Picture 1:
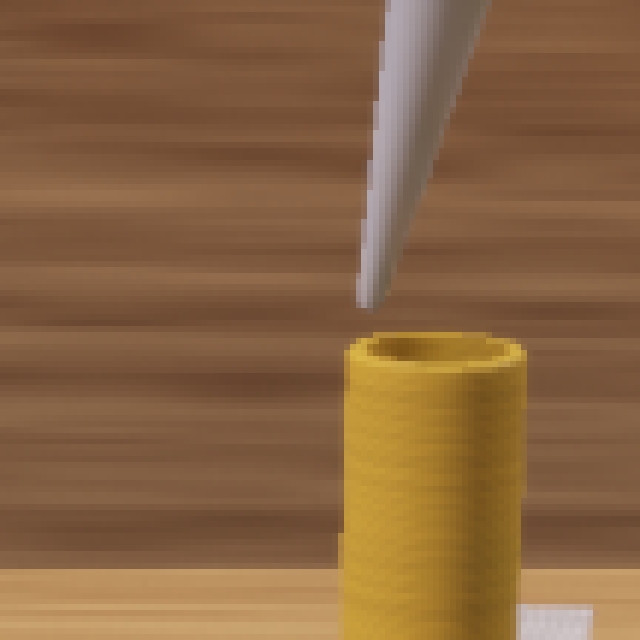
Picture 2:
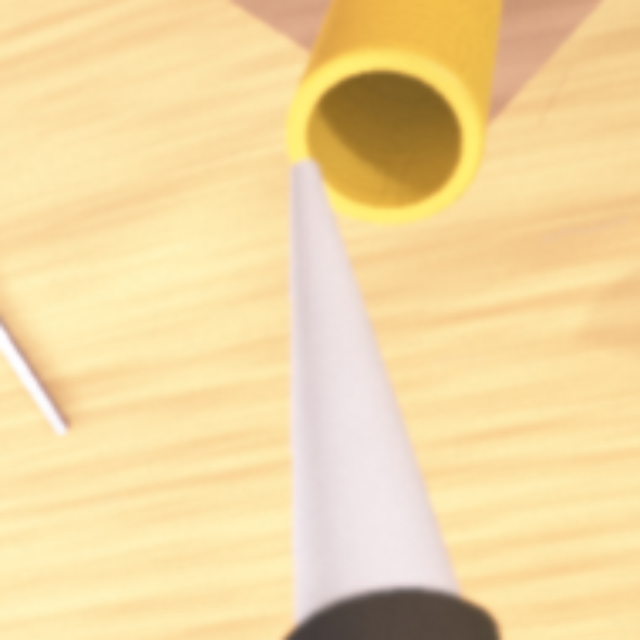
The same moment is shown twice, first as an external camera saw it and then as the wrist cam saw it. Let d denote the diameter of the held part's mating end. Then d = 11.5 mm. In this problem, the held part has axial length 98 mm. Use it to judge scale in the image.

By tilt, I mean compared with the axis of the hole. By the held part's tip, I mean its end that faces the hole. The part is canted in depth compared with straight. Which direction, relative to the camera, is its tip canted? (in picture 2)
Toward the camera
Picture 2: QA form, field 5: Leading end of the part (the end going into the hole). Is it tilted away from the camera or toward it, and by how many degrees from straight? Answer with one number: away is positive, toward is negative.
-13°
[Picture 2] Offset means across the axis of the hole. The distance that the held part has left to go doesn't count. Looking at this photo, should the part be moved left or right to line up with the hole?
It should be moved right.
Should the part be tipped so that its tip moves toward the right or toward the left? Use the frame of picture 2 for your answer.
Its tip should move toward the right.
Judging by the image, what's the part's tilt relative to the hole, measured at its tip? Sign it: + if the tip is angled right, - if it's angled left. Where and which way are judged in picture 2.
-18°
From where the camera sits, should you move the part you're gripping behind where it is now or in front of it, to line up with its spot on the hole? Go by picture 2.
In front
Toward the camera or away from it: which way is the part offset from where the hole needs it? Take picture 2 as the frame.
Away
